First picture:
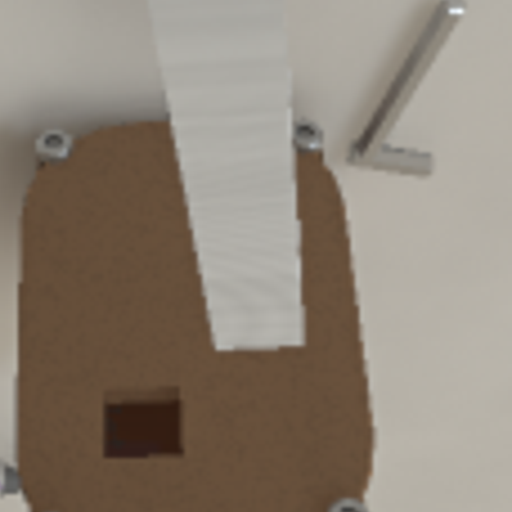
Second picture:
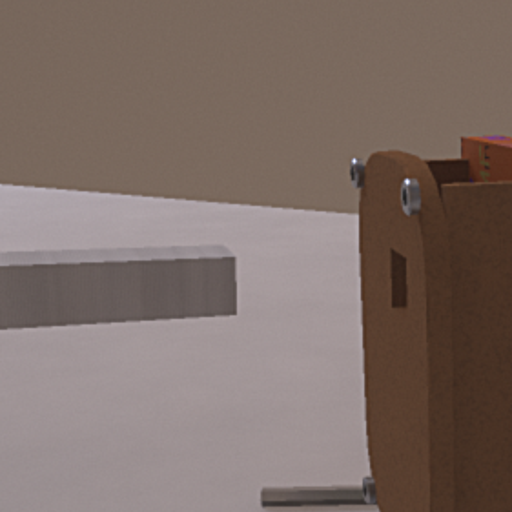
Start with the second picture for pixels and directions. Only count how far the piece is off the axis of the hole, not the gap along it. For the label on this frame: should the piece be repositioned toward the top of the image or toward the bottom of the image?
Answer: Bottom
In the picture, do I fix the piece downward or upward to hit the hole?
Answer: Fix it downward in the picture.
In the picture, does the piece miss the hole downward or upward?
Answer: It misses upward in the picture.
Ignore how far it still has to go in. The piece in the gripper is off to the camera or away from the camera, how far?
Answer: Away from the camera, 16 mm.
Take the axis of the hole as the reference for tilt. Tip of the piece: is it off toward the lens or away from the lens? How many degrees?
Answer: Away from the lens, 6°
